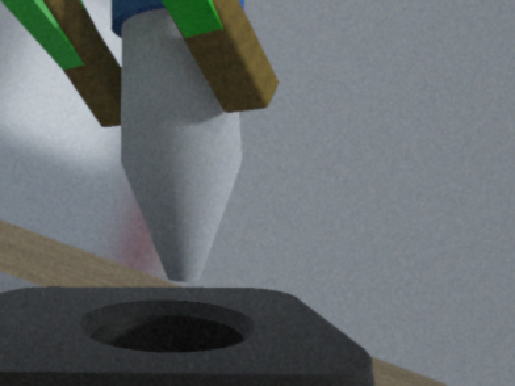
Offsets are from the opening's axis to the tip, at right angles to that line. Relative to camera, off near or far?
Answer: Far
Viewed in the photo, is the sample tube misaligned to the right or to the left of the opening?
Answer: Right
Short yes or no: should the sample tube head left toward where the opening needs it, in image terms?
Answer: Yes
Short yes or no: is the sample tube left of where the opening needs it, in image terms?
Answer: No
